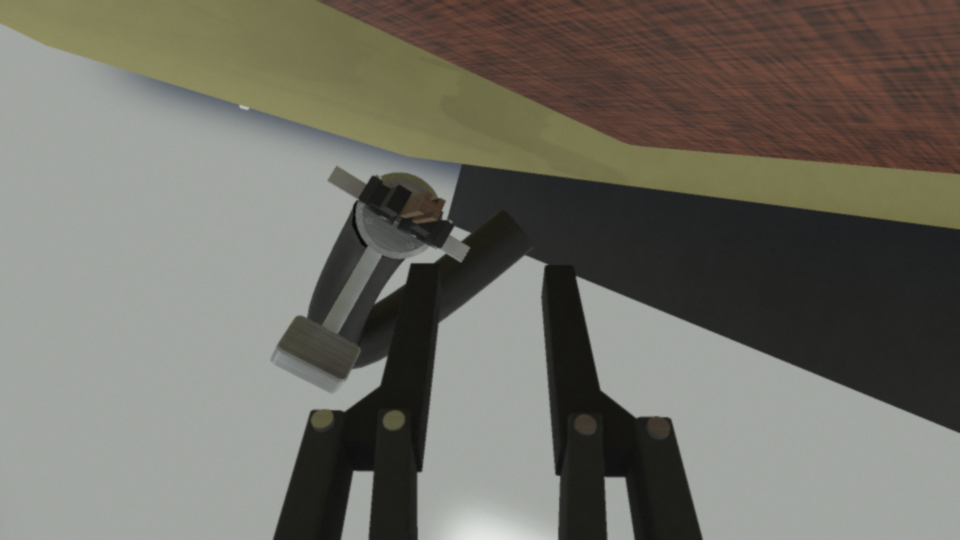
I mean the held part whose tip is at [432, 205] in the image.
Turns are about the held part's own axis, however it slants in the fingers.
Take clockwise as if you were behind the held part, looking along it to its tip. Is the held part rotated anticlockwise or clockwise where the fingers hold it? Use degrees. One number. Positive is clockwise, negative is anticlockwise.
7
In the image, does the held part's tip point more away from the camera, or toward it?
toward
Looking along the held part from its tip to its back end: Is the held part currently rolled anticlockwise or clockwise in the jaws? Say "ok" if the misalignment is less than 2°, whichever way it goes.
anticlockwise
